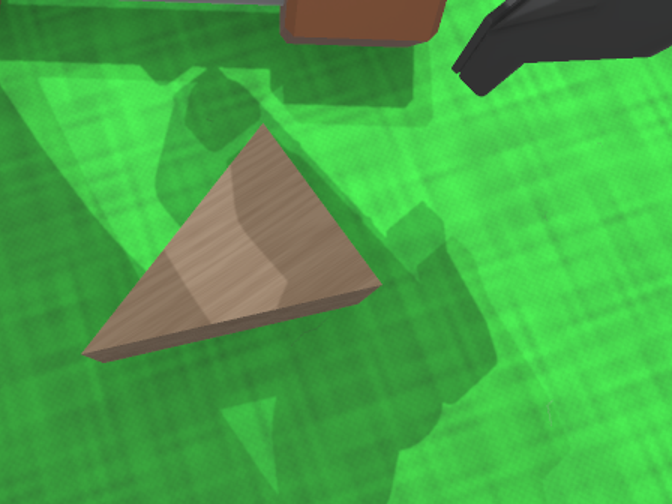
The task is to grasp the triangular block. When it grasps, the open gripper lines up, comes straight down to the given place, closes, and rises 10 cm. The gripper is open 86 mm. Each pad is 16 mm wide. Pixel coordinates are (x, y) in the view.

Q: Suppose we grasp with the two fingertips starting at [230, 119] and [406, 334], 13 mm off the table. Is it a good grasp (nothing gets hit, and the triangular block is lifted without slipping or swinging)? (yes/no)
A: yes
